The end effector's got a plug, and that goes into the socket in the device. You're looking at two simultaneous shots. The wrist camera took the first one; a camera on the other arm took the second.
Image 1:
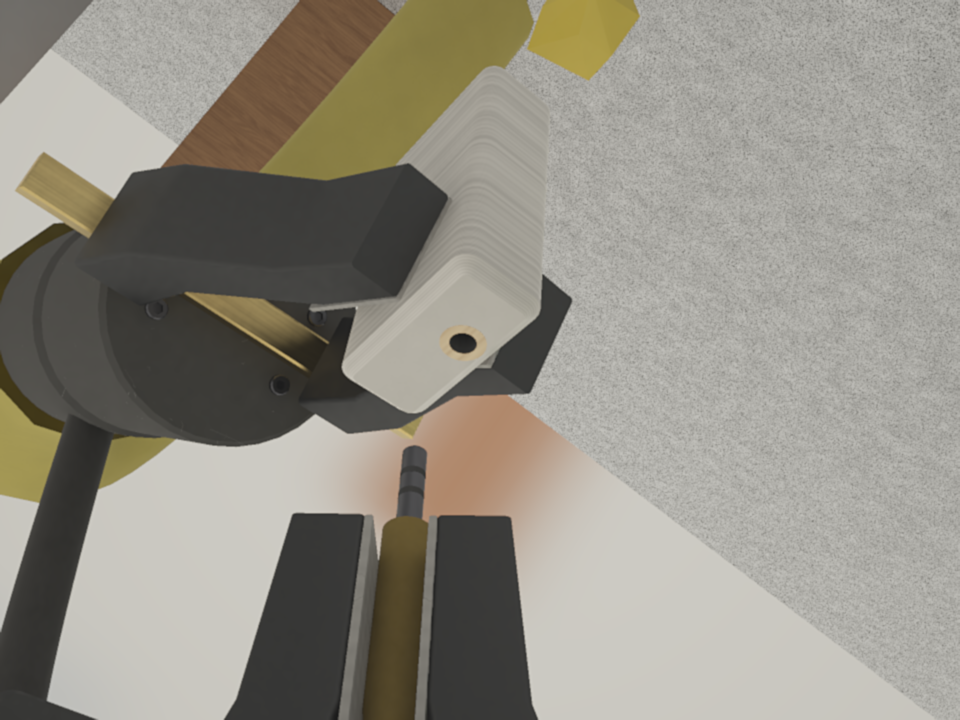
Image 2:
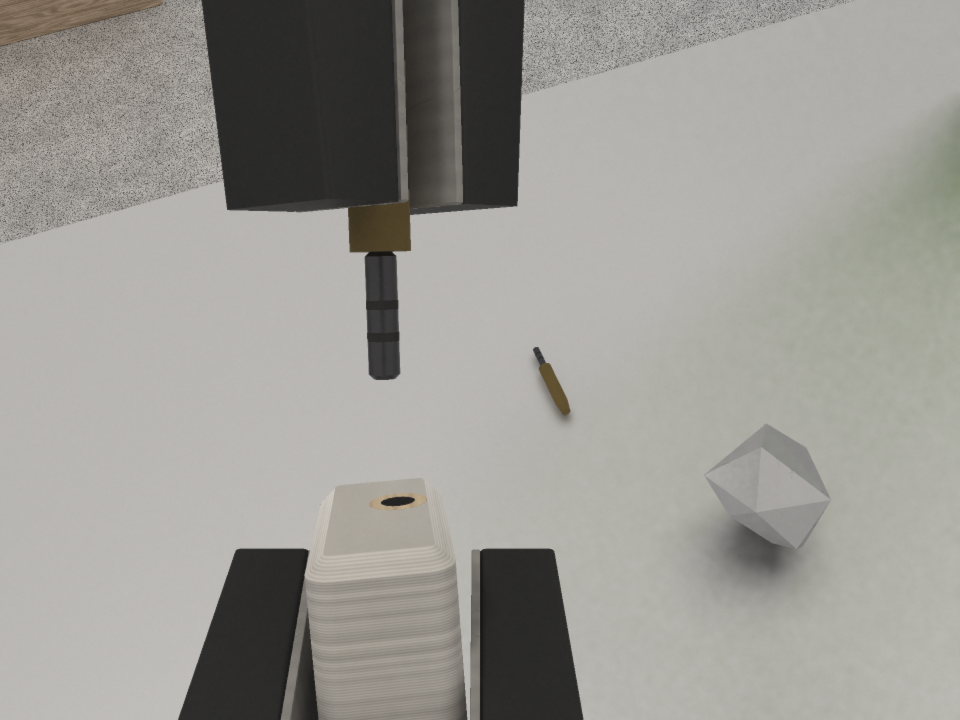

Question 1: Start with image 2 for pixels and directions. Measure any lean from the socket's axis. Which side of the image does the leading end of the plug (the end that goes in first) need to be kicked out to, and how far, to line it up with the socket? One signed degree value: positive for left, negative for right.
-3°

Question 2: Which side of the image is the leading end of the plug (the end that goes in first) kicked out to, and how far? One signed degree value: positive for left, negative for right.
3°

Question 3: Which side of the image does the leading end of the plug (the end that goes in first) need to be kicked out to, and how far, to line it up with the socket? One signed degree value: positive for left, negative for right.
-3°

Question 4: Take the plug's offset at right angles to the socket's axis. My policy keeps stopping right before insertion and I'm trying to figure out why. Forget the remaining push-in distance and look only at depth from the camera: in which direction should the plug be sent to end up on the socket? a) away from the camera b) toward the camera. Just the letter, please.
a

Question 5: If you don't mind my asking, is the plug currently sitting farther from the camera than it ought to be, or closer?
closer

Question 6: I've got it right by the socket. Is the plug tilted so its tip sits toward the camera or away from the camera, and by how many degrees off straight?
Tip toward the camera, 2°

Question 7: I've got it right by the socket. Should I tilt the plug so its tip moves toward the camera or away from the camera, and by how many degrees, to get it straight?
Tip away from the camera, 2°

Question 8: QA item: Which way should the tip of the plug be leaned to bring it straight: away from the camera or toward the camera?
The tip should be leaned 2° away from the camera.
